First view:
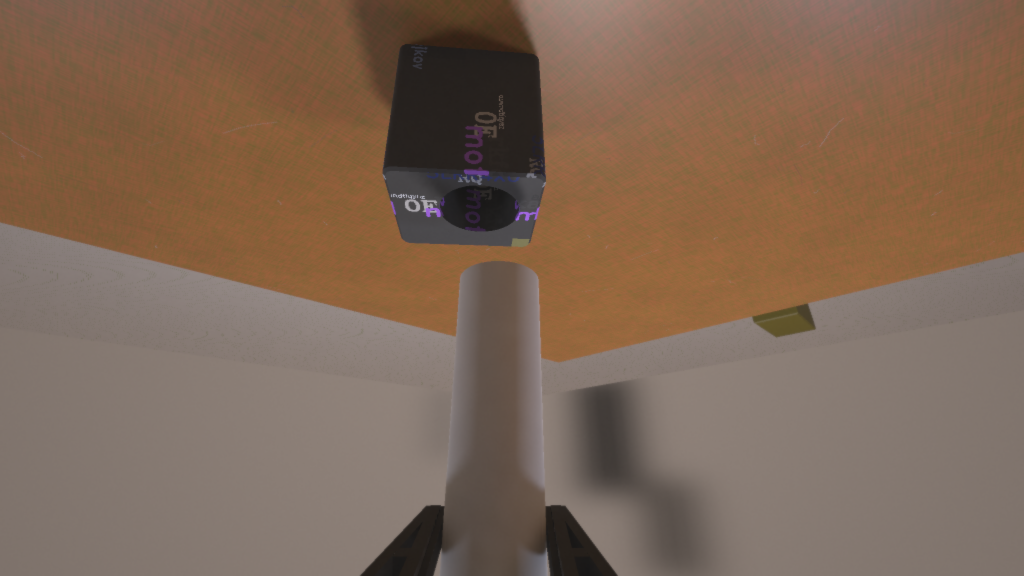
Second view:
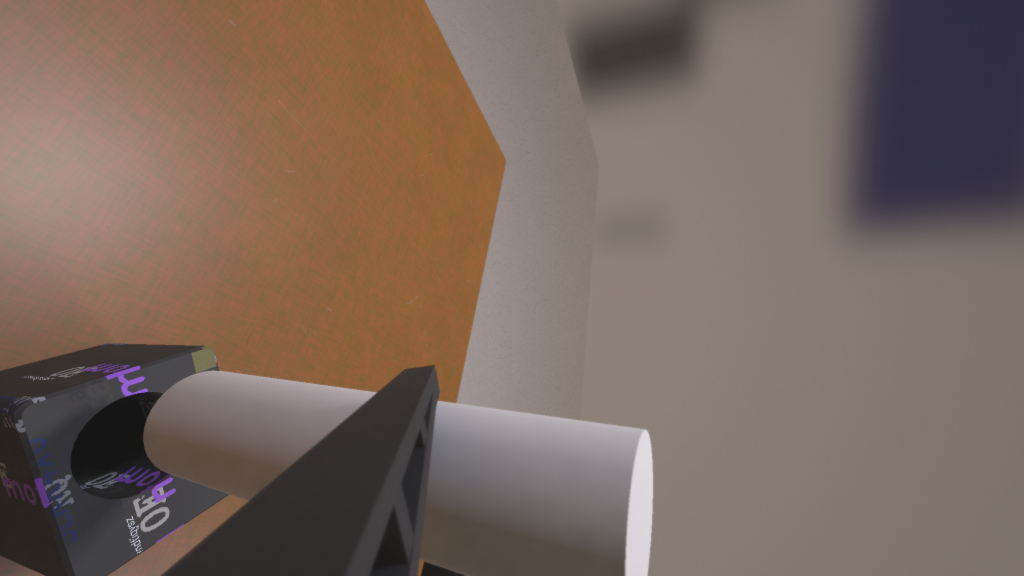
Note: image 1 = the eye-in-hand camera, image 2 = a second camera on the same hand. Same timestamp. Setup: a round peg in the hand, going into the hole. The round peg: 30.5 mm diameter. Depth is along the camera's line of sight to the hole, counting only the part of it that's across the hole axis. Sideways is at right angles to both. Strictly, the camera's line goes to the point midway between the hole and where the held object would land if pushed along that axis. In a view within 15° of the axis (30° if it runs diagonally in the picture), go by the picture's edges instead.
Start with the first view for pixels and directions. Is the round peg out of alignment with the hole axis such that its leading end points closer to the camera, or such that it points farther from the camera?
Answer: Farther
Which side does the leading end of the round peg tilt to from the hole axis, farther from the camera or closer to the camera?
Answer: Farther
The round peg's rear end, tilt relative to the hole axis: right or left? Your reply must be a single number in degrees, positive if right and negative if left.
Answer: -1
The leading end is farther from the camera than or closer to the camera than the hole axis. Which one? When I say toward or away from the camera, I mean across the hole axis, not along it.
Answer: Farther
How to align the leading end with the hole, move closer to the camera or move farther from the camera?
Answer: Closer
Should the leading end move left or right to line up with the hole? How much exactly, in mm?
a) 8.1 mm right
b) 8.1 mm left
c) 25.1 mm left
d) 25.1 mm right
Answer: b
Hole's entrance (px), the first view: [479, 210]
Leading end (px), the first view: [499, 281]
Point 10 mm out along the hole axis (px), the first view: [479, 231]
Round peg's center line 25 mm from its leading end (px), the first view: [498, 341]
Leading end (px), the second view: [205, 421]
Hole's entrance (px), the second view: [138, 443]
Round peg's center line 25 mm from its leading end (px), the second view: [258, 433]
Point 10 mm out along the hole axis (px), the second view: [157, 446]
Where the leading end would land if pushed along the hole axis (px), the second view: [146, 414]
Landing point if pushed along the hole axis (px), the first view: [499, 216]
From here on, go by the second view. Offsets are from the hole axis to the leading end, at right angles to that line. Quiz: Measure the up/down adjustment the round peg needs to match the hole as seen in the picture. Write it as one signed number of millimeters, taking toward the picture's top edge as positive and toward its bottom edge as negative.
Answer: -9.0 mm
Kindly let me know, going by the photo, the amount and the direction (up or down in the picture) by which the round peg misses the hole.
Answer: Up, 9.0 mm
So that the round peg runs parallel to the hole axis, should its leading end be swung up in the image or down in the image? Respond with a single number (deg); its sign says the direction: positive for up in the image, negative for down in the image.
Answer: -3
